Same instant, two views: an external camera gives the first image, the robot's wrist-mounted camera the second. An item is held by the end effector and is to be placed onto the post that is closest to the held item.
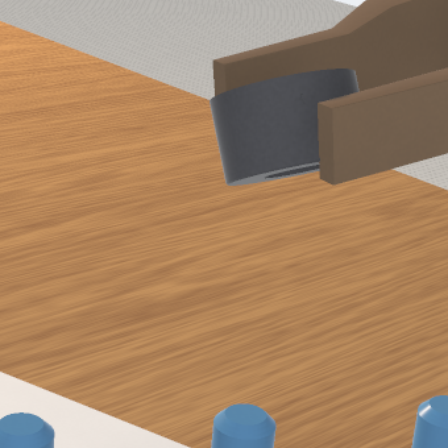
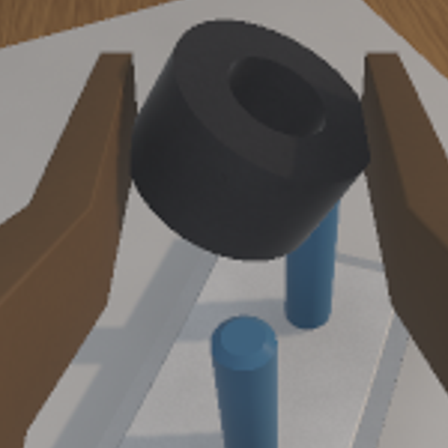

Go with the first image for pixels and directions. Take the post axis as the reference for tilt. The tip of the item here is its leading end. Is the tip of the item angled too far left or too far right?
Too far right
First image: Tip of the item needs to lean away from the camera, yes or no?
Yes
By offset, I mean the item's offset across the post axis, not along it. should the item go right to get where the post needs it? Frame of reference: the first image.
no
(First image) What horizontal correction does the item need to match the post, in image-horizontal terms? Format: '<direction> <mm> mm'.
left 5.0 mm
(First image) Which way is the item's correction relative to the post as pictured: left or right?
Left
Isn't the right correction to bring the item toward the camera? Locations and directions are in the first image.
Yes
